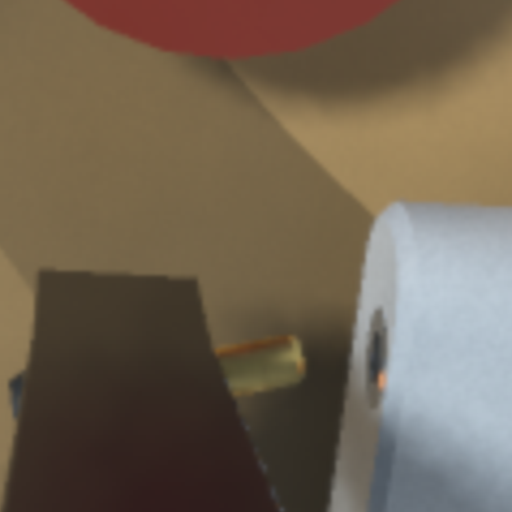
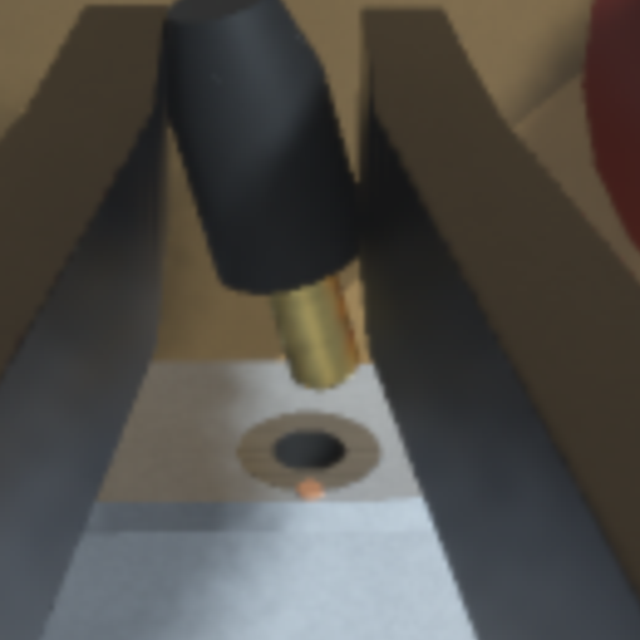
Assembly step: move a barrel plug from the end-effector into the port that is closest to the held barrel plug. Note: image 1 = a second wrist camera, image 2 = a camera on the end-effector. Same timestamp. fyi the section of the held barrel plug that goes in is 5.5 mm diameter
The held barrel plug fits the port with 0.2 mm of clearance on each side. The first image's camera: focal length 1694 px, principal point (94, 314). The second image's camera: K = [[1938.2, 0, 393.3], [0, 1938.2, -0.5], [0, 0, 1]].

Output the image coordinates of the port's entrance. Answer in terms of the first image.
(376, 358)

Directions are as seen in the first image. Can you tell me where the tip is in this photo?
(301, 357)

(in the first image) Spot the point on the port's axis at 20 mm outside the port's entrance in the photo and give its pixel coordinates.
(196, 348)

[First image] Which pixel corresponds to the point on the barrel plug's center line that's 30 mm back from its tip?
(31, 409)

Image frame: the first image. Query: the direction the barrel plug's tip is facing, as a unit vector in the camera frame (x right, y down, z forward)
[0.98, -0.19, -0.06]

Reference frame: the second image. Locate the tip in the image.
(328, 375)

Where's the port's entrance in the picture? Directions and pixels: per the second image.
(309, 450)

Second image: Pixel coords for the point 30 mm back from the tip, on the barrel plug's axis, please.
(225, 20)

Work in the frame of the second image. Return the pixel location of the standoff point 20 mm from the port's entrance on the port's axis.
(313, 223)

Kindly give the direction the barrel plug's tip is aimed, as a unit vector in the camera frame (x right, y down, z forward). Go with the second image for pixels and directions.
[0.23, 0.90, 0.36]

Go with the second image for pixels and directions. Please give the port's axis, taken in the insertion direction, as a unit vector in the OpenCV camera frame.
[-0.03, 0.94, 0.33]

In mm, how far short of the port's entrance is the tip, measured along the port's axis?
8.9 mm

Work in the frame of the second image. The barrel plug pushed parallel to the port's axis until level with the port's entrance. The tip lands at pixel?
(326, 476)

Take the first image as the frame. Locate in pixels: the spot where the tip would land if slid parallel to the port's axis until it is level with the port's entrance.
(382, 362)

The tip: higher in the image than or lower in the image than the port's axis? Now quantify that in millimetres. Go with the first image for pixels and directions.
Lower, 0.4 mm

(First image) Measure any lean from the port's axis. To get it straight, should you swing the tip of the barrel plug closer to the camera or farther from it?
farther

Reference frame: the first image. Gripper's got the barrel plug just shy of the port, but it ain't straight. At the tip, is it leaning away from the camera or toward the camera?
Toward

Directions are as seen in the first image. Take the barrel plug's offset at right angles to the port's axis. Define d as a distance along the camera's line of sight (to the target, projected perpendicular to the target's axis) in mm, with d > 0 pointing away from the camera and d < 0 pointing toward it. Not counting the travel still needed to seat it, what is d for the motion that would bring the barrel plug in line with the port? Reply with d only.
3.8

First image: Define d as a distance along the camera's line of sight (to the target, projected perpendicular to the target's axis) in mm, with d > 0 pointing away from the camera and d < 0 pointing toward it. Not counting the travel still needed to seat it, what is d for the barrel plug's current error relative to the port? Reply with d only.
-3.8

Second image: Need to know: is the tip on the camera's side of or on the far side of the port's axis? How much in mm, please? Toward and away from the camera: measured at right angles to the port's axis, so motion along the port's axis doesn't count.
Camera's side, 3.5 mm

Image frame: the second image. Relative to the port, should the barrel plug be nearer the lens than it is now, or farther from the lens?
Farther

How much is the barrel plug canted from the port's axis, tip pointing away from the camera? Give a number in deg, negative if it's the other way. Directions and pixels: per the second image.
2
